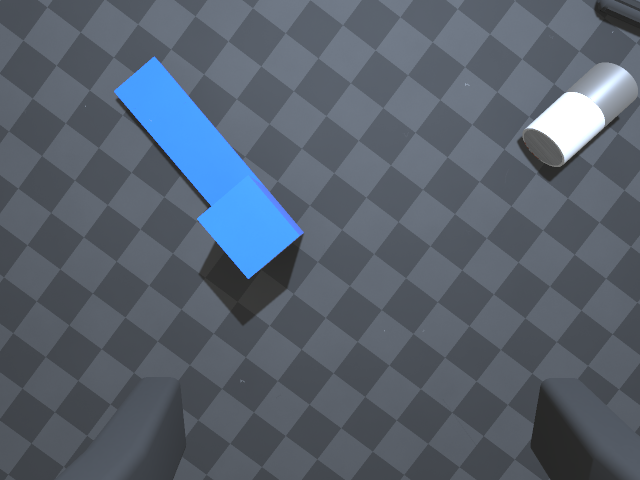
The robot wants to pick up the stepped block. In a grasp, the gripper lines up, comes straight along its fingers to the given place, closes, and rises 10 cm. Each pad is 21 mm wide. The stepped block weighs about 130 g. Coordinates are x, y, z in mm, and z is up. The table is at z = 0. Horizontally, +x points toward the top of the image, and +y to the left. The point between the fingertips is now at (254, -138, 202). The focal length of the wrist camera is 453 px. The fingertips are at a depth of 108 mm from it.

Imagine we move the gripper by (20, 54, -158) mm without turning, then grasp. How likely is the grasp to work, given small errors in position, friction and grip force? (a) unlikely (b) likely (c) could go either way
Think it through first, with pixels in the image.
Open fingertips: (171, 267) and (314, 267)
Their height above the table: 44 mm
Way in: clear.
The fingers overlap it by 30 mm from their tips.
They meet a corner or a slope.
That's too steep for friction to hold.
Answer: a
